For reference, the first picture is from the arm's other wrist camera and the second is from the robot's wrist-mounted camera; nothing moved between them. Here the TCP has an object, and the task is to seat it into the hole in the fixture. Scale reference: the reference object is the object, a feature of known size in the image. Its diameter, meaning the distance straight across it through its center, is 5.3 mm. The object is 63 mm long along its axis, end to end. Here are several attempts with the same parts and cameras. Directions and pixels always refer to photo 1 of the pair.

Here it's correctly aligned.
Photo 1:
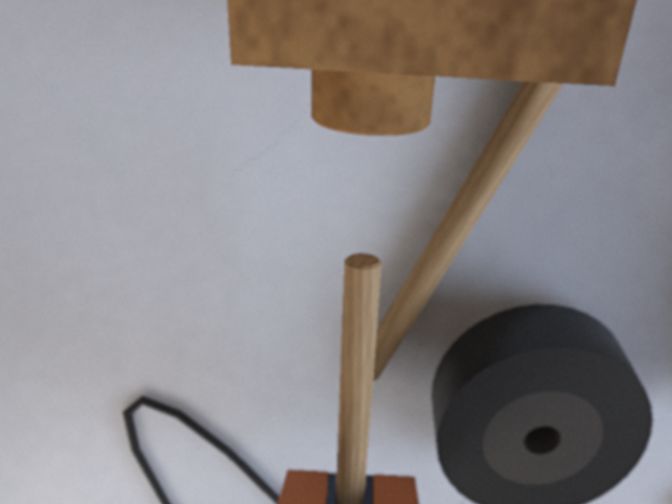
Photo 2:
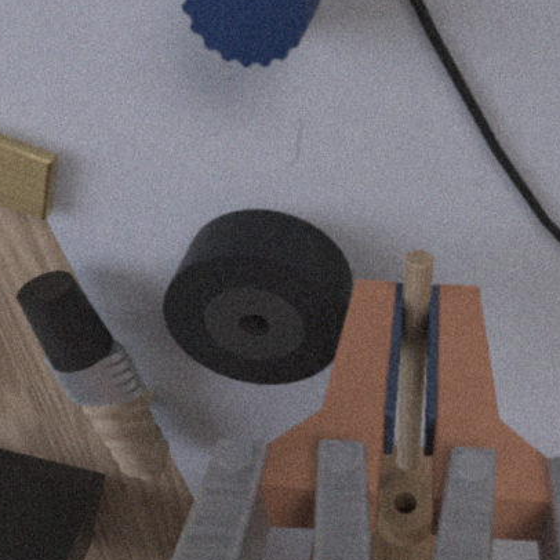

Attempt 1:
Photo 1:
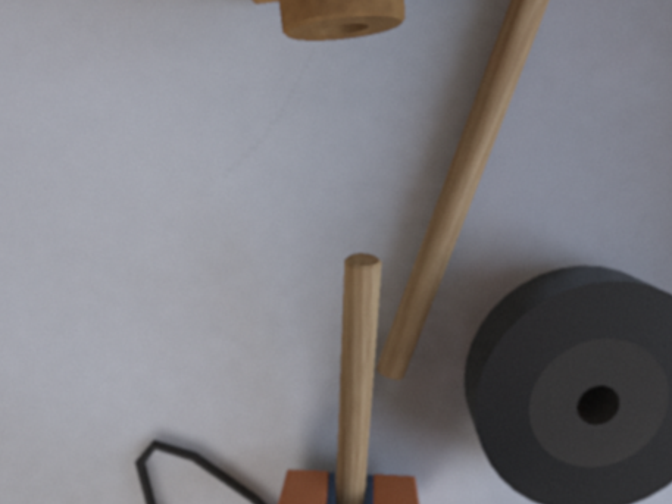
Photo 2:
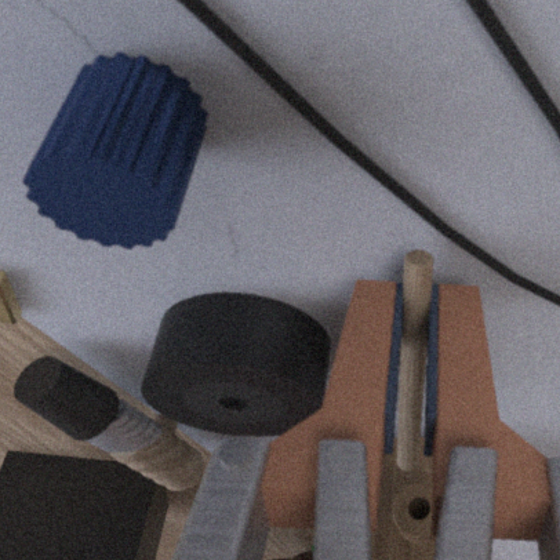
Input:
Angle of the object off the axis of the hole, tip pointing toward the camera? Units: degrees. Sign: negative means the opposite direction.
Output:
16
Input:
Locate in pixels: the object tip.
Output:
(363,259)
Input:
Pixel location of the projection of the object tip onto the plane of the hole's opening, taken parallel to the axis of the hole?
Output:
(343,34)

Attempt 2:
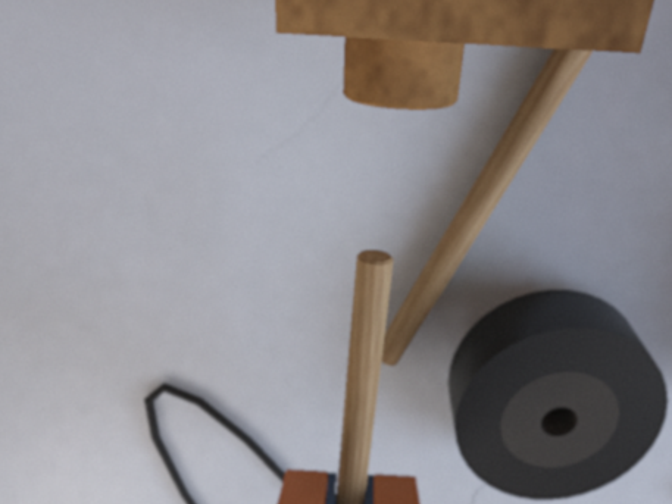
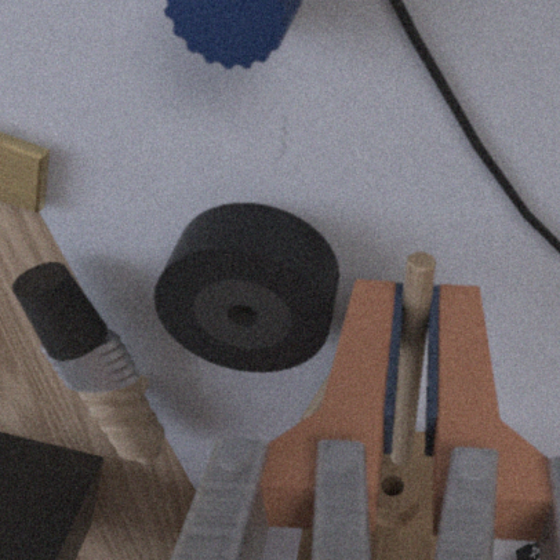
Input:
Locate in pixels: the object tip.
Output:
(375,255)
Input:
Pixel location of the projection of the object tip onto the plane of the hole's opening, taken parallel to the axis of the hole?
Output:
(385,103)
